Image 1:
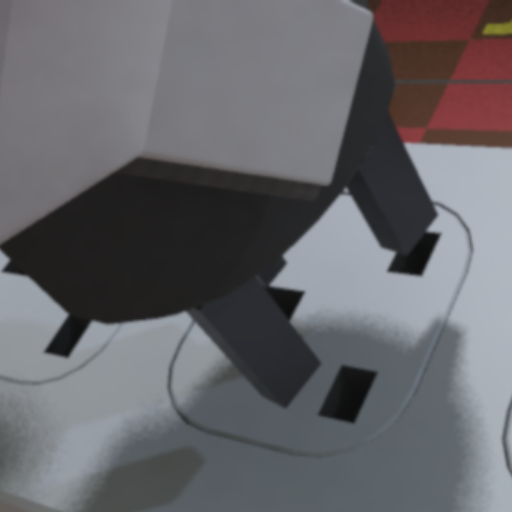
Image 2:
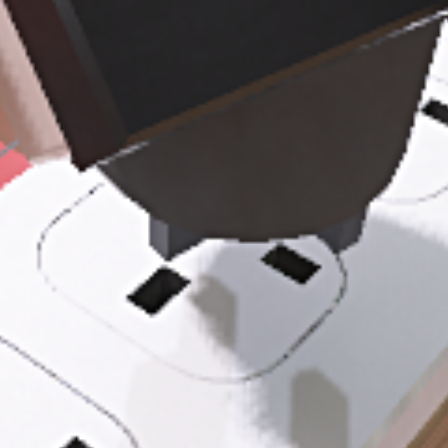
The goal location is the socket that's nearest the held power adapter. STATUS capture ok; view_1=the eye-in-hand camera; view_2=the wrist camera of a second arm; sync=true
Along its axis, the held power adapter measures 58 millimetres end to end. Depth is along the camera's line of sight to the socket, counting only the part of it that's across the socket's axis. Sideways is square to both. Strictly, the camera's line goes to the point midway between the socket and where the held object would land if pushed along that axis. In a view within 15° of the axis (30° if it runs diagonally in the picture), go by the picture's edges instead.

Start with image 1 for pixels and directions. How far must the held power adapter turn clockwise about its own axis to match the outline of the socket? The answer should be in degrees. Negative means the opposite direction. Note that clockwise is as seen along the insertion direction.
-15
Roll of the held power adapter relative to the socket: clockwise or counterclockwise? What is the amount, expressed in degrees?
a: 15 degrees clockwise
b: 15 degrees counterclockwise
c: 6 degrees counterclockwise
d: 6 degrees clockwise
a
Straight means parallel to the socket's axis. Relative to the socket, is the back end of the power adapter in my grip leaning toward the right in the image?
No
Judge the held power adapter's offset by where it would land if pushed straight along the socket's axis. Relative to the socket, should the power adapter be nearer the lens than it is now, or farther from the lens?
Farther
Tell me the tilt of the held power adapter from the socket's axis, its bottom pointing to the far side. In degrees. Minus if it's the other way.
-5
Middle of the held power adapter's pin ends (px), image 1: (298, 284)
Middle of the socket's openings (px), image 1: (317, 309)
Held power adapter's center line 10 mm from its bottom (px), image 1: (256, 226)
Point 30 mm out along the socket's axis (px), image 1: (217, 129)
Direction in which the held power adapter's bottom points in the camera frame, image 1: [0.42, 0.55, 0.72]
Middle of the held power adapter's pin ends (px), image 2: (224, 217)
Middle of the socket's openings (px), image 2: (190, 261)
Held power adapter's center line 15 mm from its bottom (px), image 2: (232, 141)
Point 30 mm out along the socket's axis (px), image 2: (217, 95)
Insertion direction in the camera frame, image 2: [-0.01, 0.66, 0.75]
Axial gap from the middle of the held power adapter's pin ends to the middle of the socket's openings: 9.1 mm
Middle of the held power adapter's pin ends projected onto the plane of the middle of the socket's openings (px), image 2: (216, 262)
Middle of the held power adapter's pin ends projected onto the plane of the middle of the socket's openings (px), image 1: (323, 330)
